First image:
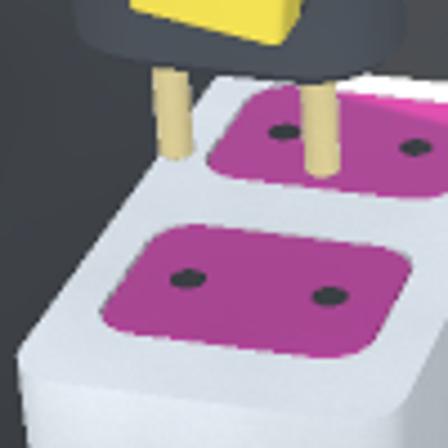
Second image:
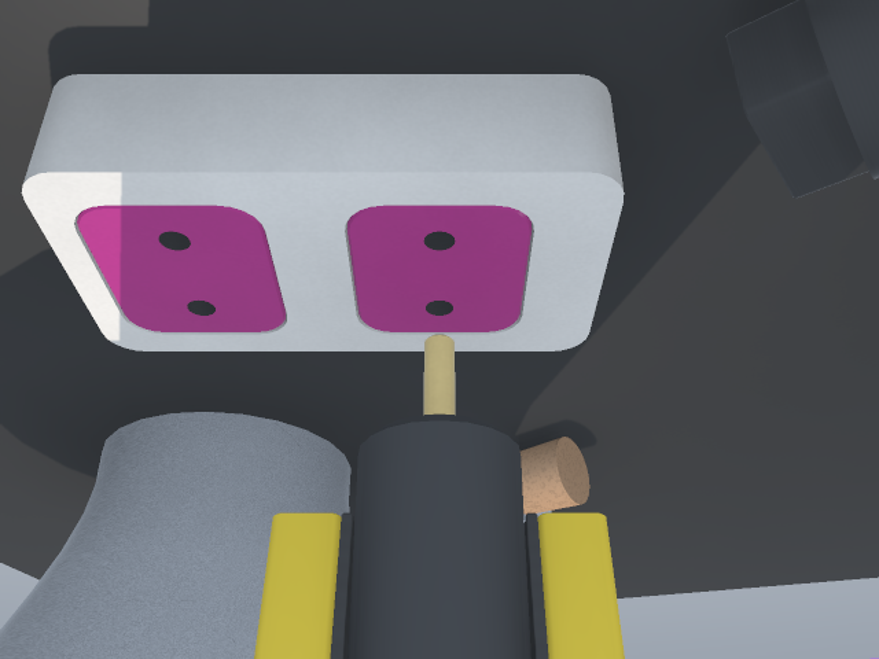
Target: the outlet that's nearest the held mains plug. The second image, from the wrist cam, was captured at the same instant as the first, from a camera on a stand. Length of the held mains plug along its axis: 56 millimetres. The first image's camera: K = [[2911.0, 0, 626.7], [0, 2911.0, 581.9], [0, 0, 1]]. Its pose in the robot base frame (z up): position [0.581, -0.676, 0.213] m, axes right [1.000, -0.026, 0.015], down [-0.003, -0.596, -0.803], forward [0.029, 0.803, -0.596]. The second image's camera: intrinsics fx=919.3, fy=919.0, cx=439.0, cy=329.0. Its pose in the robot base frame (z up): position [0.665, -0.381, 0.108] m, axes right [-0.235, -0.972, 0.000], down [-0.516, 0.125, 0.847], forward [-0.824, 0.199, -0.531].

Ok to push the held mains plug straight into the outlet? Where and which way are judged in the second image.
Yes. It's lined up and straight, so guide it straight in.
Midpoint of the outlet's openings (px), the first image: [258, 287]
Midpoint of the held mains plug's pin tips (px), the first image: [249, 162]
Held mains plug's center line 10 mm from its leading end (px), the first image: [244, 90]
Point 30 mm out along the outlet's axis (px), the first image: [243, 76]
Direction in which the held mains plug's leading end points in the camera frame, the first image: [-0.01, 0.80, 0.60]
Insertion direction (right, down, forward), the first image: [-0.01, 0.80, 0.60]
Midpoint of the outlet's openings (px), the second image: [439, 276]
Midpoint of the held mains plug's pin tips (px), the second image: [439, 372]
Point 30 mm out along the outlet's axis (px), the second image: [439, 442]
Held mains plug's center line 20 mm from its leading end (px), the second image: [439, 494]
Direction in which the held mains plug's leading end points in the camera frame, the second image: [0.00, -0.85, 0.53]
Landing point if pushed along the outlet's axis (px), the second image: [439, 276]
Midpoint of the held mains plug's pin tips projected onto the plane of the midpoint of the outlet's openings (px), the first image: [258, 287]
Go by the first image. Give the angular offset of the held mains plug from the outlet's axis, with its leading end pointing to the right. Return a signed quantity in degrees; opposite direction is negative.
0
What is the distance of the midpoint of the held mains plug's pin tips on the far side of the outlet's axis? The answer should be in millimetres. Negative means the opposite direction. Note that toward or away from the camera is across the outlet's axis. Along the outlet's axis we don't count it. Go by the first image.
0.0
